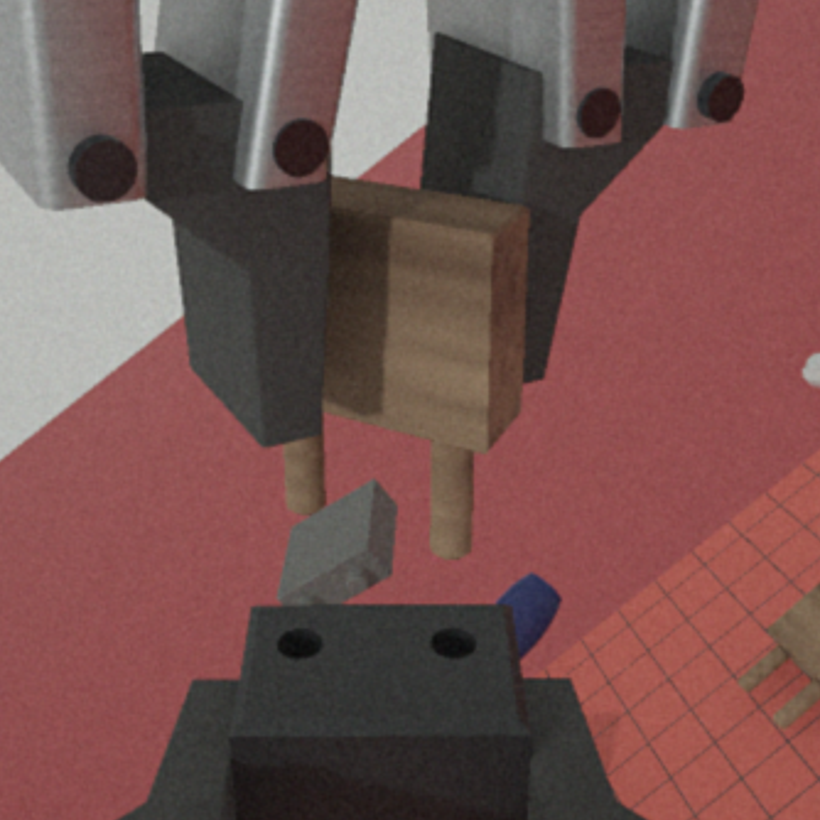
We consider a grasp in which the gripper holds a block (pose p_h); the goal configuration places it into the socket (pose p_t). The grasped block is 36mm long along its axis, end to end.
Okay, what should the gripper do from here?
Twist the block 27 degrees anticlockwise, as seen from its tail end. Move the block 2.3 mm further from the camera. Then slide it straight in.
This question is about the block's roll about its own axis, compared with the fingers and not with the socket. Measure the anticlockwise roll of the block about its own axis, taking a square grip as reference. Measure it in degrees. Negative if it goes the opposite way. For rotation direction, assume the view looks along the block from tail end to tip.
31
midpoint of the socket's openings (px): (376, 643)
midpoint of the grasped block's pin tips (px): (376, 528)
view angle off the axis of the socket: 50 degrees
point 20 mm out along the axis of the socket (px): (374, 484)
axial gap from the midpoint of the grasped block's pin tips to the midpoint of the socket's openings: 16.3 mm
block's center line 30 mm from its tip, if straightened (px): (372, 254)
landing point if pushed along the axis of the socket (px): (378, 658)
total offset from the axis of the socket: 2.3 mm
